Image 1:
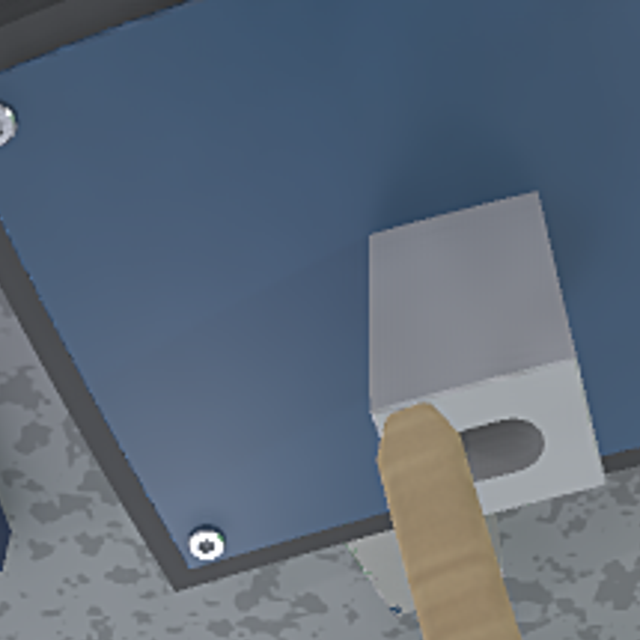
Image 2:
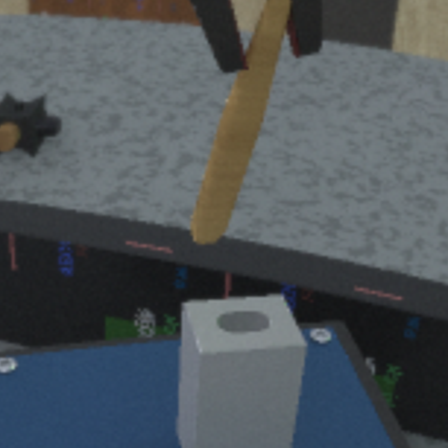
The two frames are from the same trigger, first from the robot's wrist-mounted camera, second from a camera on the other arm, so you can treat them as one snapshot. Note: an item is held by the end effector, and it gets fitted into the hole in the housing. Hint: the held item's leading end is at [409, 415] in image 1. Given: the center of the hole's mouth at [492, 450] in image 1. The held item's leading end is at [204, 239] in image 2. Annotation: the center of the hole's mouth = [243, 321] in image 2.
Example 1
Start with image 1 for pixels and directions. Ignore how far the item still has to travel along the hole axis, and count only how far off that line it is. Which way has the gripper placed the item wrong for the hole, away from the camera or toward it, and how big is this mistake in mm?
Toward the camera, 15 mm.
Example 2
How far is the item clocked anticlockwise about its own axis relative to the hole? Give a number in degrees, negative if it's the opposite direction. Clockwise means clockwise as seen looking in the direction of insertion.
1.7
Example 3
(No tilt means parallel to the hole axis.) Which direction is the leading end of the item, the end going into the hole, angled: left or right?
left
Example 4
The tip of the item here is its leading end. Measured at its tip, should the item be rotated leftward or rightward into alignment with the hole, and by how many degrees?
Rightward, 8.2°
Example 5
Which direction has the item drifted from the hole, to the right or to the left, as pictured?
It has drifted to the left.
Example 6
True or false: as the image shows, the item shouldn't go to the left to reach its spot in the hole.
True
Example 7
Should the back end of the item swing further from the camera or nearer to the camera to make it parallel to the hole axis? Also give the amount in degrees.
Nearer, 17.3°
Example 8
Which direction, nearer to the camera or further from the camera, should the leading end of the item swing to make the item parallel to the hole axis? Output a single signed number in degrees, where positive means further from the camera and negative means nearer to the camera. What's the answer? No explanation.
17.3
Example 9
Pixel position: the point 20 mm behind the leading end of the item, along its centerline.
[459, 594]
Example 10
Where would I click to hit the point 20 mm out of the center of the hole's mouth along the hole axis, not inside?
[512, 577]
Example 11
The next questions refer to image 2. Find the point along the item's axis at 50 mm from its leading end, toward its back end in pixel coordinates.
[260, 62]
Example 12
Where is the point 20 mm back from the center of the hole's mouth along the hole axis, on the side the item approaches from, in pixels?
[250, 242]
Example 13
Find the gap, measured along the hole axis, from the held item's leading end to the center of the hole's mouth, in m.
0.011 m
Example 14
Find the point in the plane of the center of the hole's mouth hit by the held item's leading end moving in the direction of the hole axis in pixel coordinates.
[202, 282]
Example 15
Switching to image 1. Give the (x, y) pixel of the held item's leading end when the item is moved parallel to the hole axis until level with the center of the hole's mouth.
[405, 347]
